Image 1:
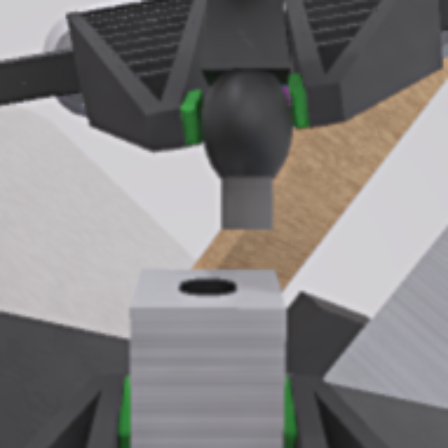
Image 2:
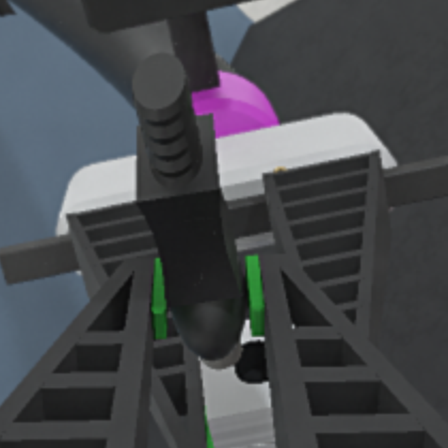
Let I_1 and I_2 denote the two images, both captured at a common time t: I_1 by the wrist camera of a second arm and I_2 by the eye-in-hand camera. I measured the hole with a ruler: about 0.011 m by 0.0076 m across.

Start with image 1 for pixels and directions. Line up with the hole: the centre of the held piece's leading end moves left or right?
left

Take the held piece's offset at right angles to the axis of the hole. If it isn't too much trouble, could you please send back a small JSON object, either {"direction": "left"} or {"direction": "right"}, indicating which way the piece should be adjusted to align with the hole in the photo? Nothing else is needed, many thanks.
{"direction": "left"}

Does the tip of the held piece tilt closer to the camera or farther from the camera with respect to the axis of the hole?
closer

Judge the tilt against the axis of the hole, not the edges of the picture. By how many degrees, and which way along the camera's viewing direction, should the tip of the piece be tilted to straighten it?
9° away from the camera

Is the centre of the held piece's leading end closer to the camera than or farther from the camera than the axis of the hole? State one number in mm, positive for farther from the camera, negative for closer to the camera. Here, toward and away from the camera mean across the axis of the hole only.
+3

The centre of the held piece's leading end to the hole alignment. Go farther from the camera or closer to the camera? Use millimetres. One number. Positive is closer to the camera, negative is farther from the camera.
+3
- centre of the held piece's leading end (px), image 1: [247, 229]
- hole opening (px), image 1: [207, 286]
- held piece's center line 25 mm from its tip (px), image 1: [247, 33]
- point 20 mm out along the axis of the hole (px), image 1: [208, 131]
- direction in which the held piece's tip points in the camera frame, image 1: [0.01, 0.99, 0.11]
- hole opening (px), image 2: [256, 361]
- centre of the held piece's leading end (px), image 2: [220, 346]
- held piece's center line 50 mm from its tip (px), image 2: [160, 89]
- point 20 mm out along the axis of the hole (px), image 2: [236, 266]
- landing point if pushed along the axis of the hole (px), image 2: [228, 378]
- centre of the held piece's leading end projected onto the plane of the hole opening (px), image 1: [246, 282]
